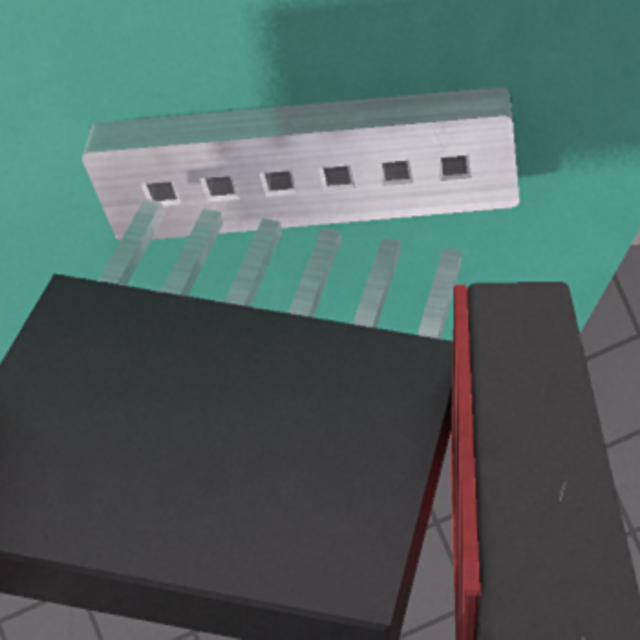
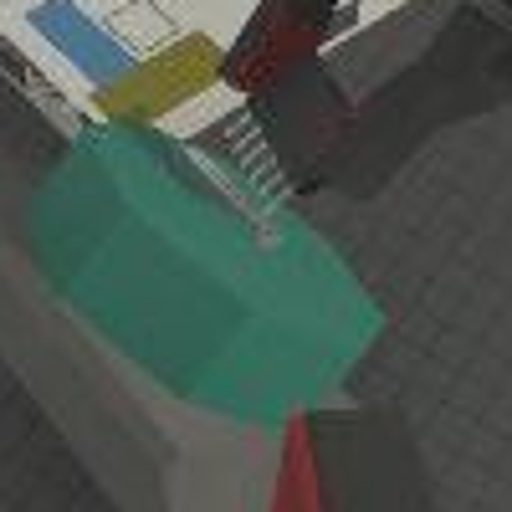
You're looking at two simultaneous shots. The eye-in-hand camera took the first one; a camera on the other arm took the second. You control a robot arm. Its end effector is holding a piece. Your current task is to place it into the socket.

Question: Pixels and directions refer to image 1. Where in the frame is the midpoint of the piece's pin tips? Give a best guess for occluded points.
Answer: (301,230)
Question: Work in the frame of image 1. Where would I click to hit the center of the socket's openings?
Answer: (307,181)
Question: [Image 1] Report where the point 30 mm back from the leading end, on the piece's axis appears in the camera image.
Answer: (164,563)
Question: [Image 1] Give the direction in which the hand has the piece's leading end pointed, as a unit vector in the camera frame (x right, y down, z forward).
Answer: [0.17, -0.70, 0.69]
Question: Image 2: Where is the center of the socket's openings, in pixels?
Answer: (232,190)
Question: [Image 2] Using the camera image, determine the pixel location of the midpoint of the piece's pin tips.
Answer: (245,173)
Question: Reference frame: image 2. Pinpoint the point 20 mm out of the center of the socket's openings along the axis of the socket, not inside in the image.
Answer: (277,130)
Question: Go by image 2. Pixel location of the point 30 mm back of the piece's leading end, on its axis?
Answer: (331,101)
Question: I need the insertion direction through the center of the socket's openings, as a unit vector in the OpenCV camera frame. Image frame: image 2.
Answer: [-0.56, 0.74, 0.37]
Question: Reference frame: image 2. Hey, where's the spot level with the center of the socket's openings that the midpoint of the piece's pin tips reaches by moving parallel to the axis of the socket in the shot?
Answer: (232,191)
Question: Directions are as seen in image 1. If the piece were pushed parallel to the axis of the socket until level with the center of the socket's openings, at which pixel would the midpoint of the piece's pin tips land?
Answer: (306,181)
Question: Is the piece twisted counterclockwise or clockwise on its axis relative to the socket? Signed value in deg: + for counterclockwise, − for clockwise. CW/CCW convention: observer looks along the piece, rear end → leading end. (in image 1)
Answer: -7
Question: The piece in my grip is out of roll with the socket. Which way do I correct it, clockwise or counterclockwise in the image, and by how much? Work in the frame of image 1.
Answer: Counterclockwise, by 7°.
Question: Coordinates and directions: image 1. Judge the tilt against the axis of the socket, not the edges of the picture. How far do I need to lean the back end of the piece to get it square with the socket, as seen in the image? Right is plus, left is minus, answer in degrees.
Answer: 13°
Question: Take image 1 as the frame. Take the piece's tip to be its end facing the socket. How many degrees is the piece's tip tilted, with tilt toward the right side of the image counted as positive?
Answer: 13°
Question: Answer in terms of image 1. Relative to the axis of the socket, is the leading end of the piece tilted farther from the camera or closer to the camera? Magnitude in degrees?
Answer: Closer, 4 degrees
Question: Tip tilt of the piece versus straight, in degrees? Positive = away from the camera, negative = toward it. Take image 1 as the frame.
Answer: -4°
